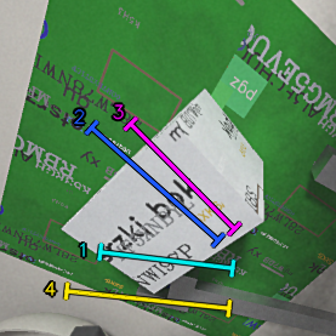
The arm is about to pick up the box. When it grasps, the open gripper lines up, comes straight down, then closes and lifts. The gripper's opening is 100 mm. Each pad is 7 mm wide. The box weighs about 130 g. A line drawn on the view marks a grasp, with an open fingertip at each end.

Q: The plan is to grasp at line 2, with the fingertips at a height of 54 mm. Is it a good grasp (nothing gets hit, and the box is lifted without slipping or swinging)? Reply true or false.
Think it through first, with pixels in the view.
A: Open fingertips: (91, 127) and (218, 240)
Way in: clear.
The fingers overlap it by 35 mm from their tips.
Width at the pads: 64 mm
Once gripped, the pads press on it head-on.
Weight: about 130 g
Center of mass: (179, 189), 5 mm horizontally from the middle of where it's gripped
The pads can hold that.
Answer: true
